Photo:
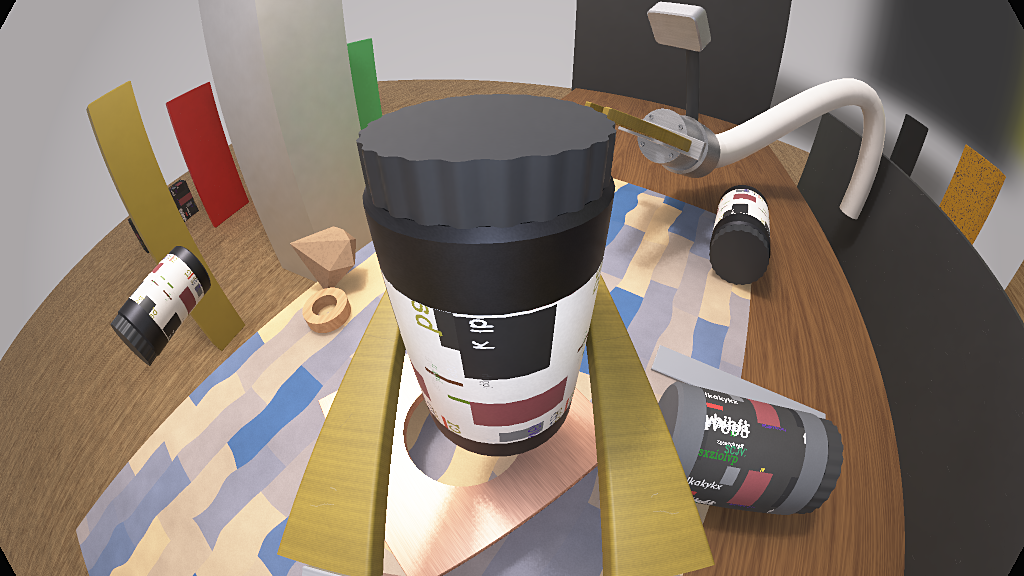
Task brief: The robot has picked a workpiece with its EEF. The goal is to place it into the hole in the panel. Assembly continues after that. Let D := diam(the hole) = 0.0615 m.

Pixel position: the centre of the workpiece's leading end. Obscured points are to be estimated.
(499, 392)
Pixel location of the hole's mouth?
(462, 428)
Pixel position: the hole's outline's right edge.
(523, 418)
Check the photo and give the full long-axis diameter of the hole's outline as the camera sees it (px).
122 px
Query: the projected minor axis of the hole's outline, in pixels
109 px
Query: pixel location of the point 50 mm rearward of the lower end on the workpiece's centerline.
(494, 305)
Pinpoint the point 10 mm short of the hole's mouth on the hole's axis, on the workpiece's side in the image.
(460, 419)
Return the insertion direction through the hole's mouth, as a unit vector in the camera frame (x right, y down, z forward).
[0.00, 0.72, 0.69]
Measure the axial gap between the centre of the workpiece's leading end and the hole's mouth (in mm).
36.6 mm
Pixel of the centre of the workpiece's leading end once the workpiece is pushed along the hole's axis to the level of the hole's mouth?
(501, 427)
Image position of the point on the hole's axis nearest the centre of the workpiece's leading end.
(453, 392)
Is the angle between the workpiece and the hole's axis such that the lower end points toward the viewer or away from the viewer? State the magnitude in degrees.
toward, 2.4 deg
